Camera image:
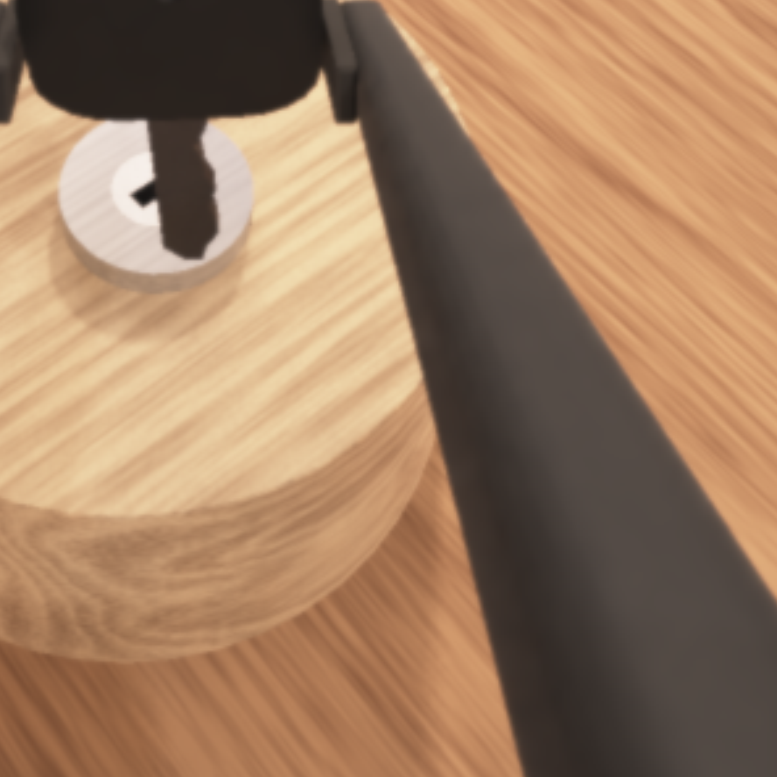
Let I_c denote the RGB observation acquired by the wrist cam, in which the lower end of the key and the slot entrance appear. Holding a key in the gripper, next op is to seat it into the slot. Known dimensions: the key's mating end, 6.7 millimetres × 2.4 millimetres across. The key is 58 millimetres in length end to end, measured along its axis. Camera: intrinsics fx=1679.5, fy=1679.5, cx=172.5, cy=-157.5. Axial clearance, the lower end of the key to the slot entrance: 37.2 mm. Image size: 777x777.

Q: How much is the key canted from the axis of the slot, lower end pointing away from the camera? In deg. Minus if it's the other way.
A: 6
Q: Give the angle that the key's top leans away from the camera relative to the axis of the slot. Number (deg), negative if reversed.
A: -6
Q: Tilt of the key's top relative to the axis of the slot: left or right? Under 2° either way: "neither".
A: left
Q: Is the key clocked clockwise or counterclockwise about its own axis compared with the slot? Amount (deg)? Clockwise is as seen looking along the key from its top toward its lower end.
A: clockwise, 38°
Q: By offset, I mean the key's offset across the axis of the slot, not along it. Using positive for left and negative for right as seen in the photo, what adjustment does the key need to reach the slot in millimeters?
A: +4.9 mm
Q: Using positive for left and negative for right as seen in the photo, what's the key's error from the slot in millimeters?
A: -4.9 mm
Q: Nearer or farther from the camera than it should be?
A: nearer
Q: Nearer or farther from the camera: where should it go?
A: farther
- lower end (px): (194, 250)
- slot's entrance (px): (156, 188)
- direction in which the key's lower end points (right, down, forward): [0.06, 0.65, 0.76]
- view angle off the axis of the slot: 35°
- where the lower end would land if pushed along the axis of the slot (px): (187, 412)
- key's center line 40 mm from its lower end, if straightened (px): (203, 18)
